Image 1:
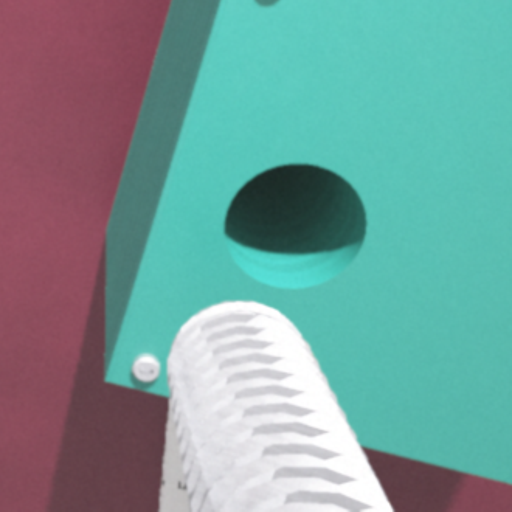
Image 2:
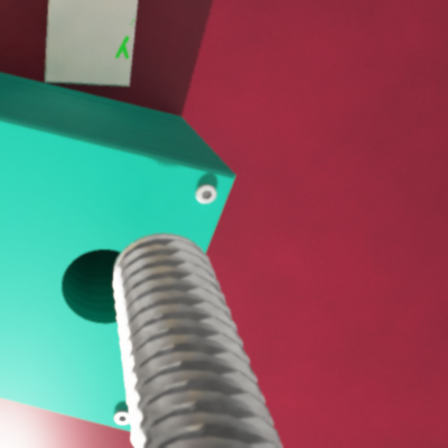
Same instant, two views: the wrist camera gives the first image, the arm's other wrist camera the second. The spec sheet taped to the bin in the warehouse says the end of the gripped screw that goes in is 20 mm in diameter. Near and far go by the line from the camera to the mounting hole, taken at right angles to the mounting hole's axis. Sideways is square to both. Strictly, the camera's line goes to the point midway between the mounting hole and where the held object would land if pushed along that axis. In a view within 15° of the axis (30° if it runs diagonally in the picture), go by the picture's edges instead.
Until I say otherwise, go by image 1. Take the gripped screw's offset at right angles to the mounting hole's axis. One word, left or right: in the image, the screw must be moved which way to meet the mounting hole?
right
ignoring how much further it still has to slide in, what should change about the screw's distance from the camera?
make it closer
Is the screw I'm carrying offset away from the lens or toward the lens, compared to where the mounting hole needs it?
It's offset away from the lens.
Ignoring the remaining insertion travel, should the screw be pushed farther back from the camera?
No.
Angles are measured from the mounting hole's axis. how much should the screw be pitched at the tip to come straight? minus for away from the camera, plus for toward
+6°
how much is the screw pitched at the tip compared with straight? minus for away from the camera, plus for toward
-6°
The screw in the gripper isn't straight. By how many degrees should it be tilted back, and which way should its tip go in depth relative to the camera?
6°, tip toward the camera
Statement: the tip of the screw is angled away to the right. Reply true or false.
false
